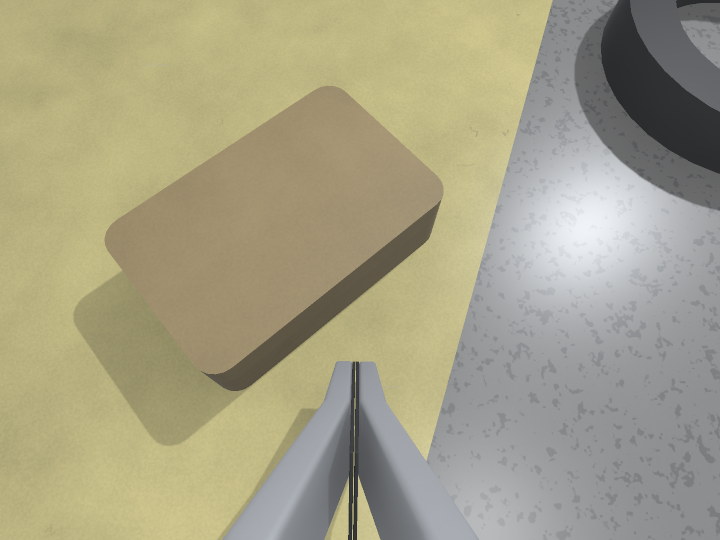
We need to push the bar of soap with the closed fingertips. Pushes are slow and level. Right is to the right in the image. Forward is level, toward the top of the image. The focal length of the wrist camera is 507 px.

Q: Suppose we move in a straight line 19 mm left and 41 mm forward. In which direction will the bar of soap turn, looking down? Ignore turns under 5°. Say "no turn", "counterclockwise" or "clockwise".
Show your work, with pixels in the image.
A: The push goes from (355, 396) to (296, 263).
In the image, it goes mostly up.
The center of mass is at (284, 232).
The push's line passes through the center of mass.
Pushing up, through the center of mass, slides it with almost no turn.
Answer: no turn

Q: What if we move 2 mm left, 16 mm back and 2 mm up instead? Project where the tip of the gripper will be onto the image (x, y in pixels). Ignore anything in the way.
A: (348, 455)

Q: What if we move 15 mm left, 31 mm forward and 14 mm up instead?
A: (300, 275)
